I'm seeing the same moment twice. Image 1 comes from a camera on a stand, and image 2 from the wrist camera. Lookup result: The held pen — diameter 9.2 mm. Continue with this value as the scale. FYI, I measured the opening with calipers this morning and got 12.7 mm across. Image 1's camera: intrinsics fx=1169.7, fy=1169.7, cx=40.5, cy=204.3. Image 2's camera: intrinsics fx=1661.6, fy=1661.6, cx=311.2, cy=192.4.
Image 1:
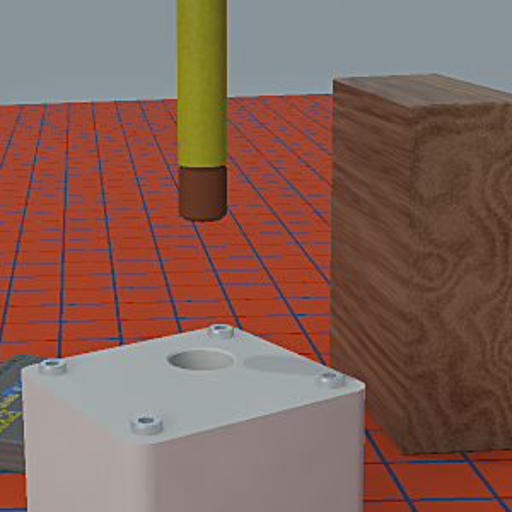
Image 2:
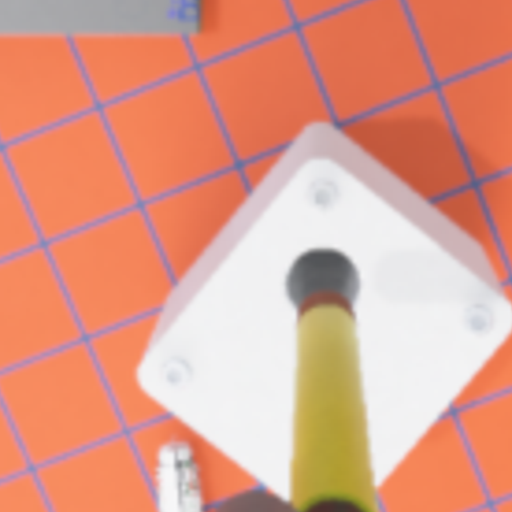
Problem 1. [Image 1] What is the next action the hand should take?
It's lined up and straight, so push it straight in.
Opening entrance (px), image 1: [201, 358]
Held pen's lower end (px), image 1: [202, 218]
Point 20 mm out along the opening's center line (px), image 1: [200, 259]
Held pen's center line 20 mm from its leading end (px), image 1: [202, 114]
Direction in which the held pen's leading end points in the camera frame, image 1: [0.03, 0.98, 0.20]
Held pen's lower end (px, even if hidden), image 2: [326, 318]
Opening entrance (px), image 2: [323, 283]
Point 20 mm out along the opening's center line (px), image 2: [323, 312]
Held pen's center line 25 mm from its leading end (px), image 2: [327, 362]
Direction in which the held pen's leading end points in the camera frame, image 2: [0.00, -0.16, 0.99]
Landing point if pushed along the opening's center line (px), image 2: [325, 278]
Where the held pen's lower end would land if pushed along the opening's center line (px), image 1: [204, 357]
